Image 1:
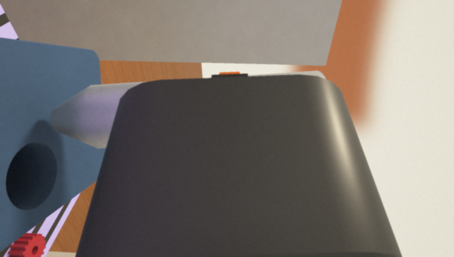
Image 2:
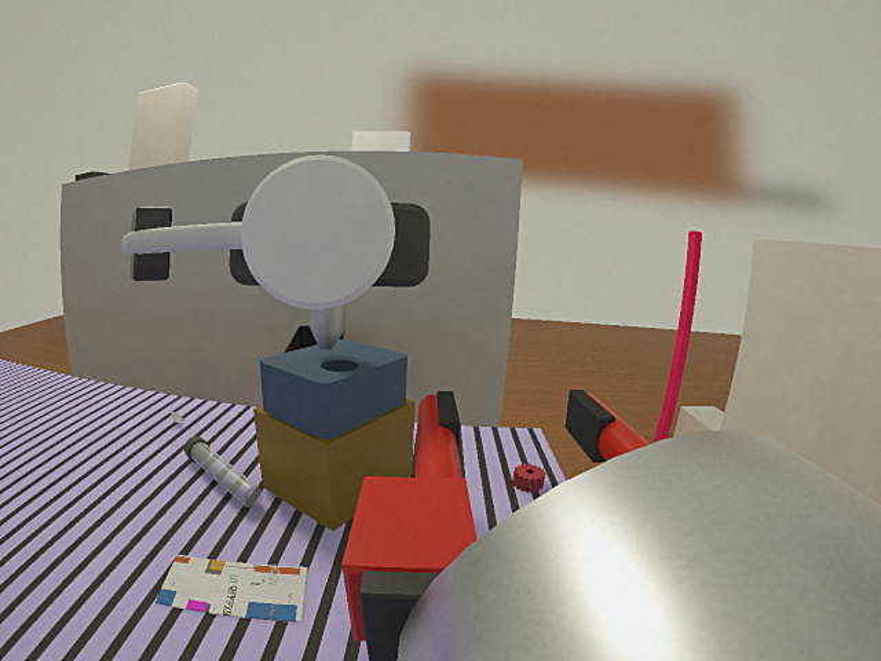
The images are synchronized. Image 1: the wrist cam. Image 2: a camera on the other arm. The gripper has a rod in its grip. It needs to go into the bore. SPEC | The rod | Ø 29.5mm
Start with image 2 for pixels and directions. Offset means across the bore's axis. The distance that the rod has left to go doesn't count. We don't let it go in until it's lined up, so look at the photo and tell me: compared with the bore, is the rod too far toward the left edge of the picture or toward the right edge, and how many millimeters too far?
Toward the left edge, 10.8 mm
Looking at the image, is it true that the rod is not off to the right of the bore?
Yes
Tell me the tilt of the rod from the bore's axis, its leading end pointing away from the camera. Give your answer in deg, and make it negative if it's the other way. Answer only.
-11.5
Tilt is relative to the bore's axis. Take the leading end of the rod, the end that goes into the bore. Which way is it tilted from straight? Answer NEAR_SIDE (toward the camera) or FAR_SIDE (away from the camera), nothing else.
NEAR_SIDE
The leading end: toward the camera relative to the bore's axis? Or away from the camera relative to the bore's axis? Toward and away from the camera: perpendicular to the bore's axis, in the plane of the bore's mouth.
away
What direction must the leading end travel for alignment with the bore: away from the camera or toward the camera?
toward
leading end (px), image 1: (56, 120)
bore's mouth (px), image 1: (34, 175)
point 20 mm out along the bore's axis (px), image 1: (78, 177)
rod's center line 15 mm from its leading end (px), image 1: (90, 117)
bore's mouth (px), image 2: (339, 365)
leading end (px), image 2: (325, 349)
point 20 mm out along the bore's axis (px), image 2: (339, 340)
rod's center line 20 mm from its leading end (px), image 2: (327, 324)
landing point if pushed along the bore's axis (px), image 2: (325, 357)
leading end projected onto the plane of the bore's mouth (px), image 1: (41, 119)
